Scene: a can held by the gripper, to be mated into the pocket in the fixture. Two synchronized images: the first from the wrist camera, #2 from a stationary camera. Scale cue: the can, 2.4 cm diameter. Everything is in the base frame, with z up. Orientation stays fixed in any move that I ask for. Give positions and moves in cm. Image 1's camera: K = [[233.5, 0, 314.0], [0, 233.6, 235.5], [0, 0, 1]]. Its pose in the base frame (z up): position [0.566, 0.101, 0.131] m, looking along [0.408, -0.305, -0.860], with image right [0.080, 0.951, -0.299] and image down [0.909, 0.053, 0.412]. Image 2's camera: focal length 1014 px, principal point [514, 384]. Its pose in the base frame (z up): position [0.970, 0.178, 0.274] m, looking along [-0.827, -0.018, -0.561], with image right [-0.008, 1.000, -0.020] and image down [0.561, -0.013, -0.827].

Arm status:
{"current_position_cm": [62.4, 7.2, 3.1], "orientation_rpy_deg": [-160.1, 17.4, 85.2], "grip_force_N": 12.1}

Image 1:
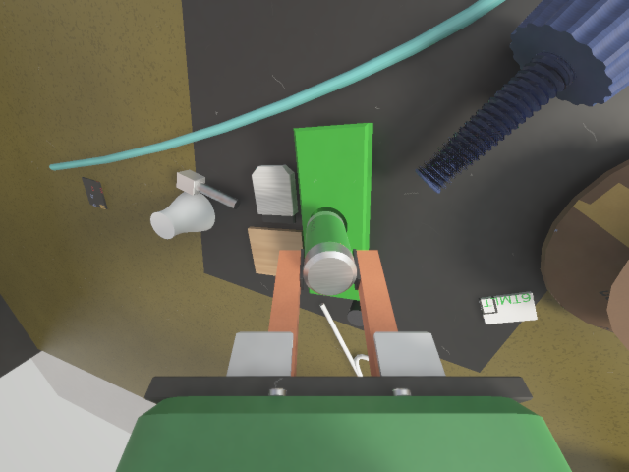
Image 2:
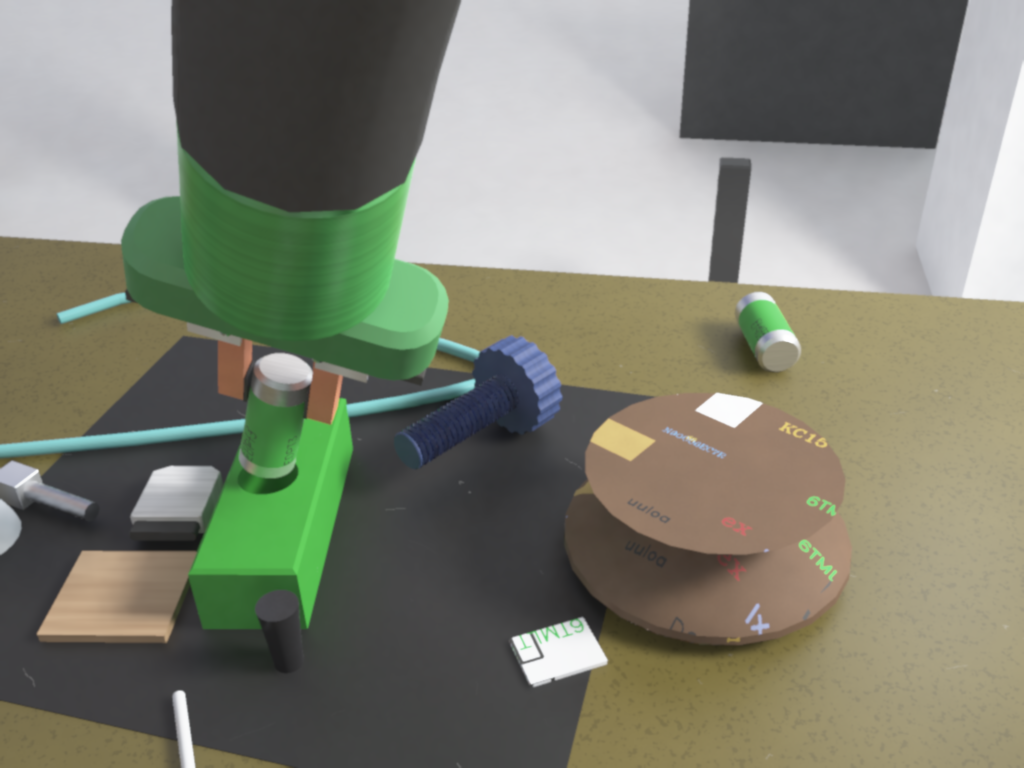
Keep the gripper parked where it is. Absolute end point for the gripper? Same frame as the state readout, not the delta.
[62.4, 7.2, 3.1]

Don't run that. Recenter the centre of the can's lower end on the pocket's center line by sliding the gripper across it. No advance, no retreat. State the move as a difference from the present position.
[0.1, 0.0, 0.0]
